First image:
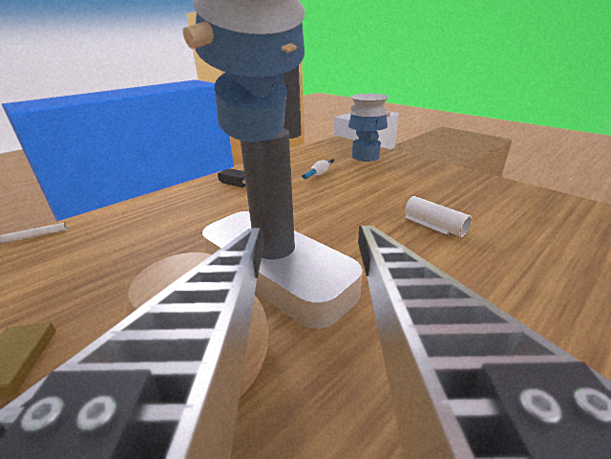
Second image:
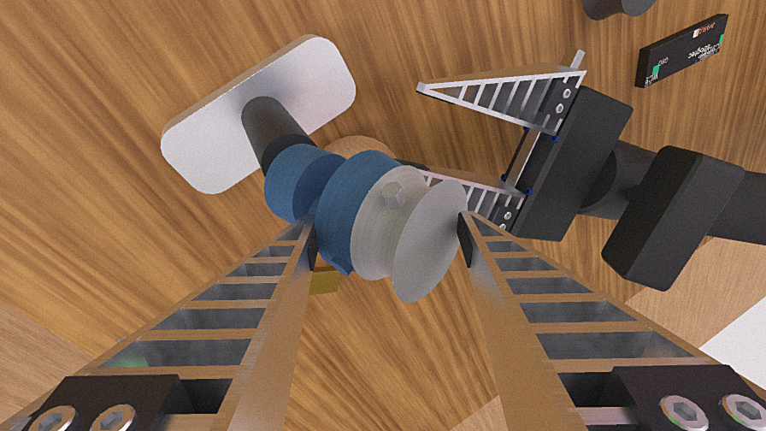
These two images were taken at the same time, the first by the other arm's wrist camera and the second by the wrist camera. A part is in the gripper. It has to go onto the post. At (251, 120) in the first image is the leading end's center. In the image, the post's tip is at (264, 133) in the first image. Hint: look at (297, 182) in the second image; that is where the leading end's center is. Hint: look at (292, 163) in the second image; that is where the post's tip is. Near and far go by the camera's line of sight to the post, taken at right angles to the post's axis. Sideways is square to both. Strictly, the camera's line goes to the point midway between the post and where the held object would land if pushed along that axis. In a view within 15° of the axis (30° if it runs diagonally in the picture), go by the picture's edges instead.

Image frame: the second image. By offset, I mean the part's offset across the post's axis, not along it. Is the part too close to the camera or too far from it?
Too far

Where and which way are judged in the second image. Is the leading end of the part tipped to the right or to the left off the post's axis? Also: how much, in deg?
24 degrees left

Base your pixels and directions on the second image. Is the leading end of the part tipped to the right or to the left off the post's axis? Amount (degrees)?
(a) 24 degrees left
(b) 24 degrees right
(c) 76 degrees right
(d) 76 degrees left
a
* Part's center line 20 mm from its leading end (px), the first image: (251, 80)
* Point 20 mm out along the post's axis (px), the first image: (260, 88)
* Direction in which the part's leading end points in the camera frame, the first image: [-0.12, 0.57, 0.81]
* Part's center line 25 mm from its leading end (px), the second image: (342, 202)
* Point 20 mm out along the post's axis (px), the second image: (304, 182)
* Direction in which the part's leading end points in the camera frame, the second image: [-0.76, -0.33, 0.56]
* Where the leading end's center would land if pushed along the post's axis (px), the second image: (293, 175)
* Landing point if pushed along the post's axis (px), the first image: (252, 134)
